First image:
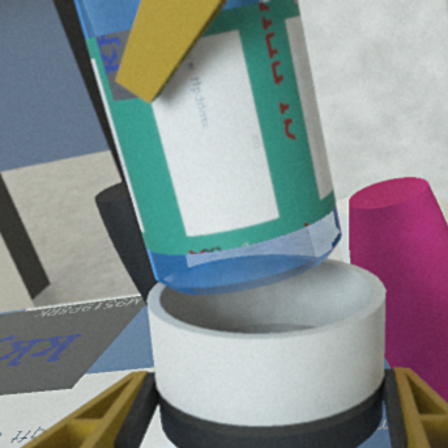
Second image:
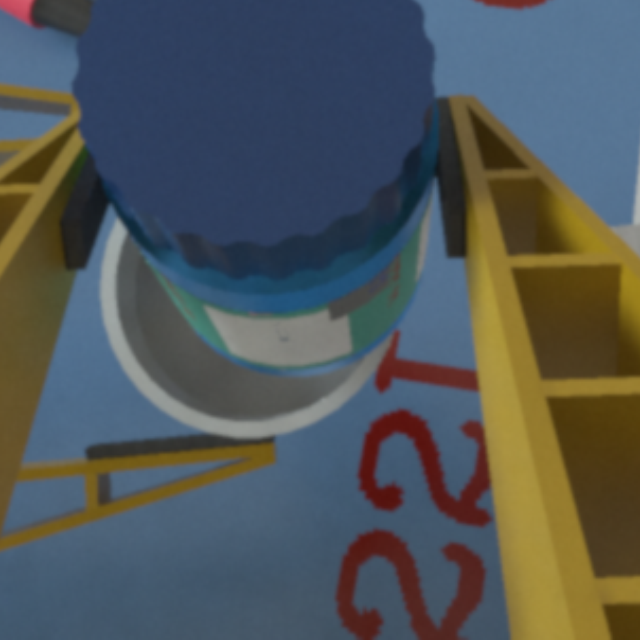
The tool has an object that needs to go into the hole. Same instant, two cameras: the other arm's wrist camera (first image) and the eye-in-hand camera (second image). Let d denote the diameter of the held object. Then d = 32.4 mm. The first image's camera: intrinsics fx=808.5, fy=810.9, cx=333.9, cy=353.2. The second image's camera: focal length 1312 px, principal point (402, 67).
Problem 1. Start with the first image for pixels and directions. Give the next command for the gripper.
Swing the object's tail end 10° right and 2° to the near side, pivoting on its leading end. Shift the object 2.5 mm right and 6.7 mm to the near side. Then push it straight in.
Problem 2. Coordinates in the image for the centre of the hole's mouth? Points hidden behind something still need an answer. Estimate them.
(267, 291)
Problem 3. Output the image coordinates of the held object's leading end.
(251, 263)
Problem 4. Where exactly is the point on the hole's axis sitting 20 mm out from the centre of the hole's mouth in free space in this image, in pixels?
(262, 169)
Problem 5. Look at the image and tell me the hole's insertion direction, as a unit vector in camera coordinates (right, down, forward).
[0.01, 0.91, 0.42]
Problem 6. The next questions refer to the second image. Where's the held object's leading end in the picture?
(298, 251)
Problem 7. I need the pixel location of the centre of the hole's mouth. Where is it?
(251, 281)
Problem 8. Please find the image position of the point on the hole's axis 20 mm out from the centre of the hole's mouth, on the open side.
(233, 272)
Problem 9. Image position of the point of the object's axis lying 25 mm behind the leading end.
(284, 194)
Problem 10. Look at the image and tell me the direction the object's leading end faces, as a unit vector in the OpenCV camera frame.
[-0.01, 0.38, 0.92]
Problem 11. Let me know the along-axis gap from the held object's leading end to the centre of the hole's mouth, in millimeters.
2.7 mm
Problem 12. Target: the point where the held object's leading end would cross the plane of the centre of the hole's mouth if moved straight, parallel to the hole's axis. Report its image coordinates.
(299, 252)
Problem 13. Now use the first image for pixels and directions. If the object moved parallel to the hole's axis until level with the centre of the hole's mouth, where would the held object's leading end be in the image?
(251, 278)
